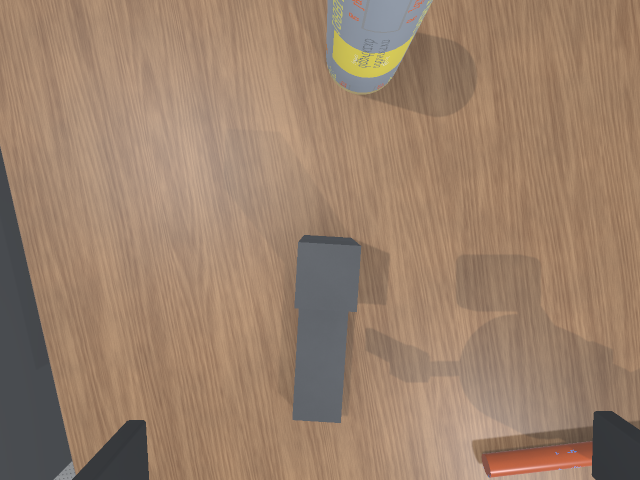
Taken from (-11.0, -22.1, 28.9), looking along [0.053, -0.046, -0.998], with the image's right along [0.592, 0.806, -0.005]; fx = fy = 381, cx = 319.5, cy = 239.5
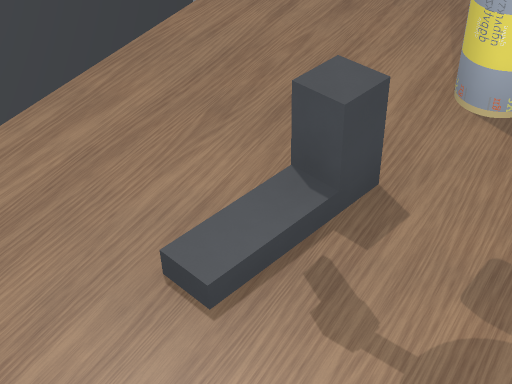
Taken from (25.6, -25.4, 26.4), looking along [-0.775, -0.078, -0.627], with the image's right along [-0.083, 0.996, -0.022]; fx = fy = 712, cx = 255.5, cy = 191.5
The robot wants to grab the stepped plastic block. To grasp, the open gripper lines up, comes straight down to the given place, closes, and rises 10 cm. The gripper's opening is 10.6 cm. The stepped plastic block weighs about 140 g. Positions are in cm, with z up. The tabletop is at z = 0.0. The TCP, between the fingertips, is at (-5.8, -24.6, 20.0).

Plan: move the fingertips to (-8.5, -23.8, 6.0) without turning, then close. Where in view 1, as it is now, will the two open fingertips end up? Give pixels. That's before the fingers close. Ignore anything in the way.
(236, 263) and (411, 259)

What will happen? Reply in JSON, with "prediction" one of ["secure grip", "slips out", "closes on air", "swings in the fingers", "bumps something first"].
{"prediction": "secure grip"}

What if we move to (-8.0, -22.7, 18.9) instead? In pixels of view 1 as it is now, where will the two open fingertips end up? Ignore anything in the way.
(173, 320) and (573, 311)

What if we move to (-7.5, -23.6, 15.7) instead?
(197, 320) and (498, 313)

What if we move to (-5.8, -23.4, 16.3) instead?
(226, 362) and (540, 355)

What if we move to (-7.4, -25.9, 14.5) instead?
(161, 347) and (435, 341)

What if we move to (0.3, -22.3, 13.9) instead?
(351, 441) and (611, 436)
